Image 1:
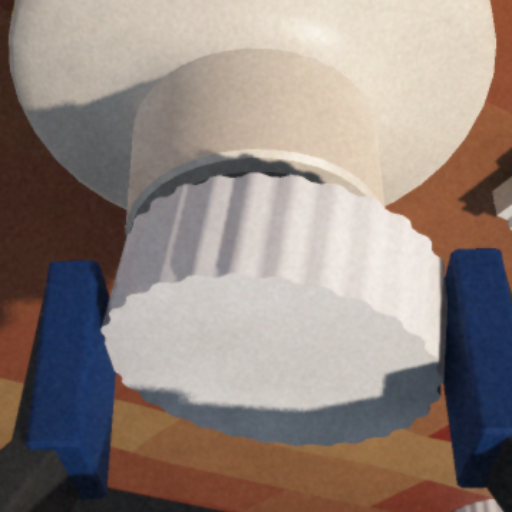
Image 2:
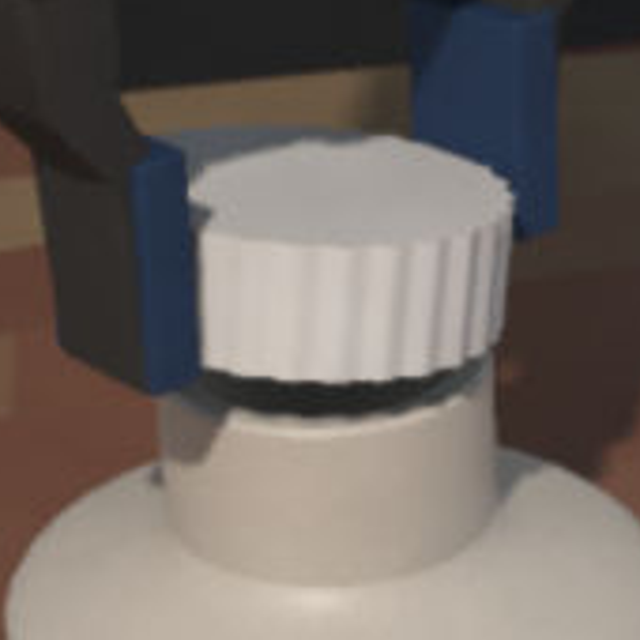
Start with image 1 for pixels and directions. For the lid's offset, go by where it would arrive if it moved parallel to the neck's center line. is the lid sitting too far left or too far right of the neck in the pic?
too far right
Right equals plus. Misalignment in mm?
3.9 mm
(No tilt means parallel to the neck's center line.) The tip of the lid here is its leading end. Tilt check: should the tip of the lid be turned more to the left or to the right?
left
